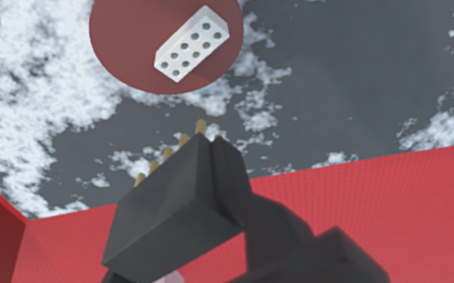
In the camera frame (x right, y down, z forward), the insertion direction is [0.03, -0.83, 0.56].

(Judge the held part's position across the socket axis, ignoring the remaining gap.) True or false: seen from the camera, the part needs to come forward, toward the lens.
False
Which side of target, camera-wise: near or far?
Near.
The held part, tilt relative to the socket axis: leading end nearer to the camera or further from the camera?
further
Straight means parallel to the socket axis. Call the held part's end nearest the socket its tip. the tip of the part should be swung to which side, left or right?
left
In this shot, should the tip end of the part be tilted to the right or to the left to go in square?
It should be tilted to the left.
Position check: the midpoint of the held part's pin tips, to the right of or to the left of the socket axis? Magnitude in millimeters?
left, 4.3 mm
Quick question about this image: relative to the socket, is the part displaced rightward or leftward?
It's displaced leftward.
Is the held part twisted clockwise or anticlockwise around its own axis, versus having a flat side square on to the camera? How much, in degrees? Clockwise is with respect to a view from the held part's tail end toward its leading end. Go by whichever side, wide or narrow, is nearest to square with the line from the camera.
clockwise, 35.2°
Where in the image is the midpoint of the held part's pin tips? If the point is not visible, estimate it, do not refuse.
(177, 157)
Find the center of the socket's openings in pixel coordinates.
(190, 51)
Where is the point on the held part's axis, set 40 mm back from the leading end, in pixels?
(165, 248)
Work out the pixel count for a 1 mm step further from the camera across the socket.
1.6
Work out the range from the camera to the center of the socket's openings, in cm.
18.6 cm
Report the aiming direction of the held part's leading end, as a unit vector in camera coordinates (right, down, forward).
[0.08, -0.72, 0.69]
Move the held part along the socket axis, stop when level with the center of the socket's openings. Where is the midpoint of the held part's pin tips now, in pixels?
(182, 46)
